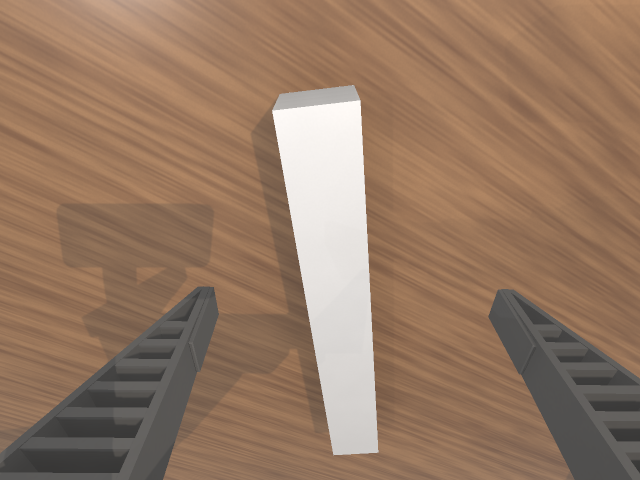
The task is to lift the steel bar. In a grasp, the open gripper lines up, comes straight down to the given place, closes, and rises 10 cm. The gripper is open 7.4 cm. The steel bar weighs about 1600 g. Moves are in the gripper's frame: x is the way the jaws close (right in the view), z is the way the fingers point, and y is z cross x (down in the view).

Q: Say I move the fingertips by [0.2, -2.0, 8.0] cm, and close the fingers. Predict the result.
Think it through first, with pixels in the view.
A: Open fingertips: [261, 135] and [436, 137]
Their height above the table: 0.9 cm
Way in: clear.
The fingers overlap it by 2.0 cm from their tips.
Width at the pads: 3.1 cm
Once gripped, the pads press on it head-on.
Weight: about 1600 g
Center of mass: [341, 317], 10.0 cm horizontally from the middle of where it's gripped
That's more twist than the pads can resist.
Answer: It swings in the fingers, since they grip too far from its center of mass.
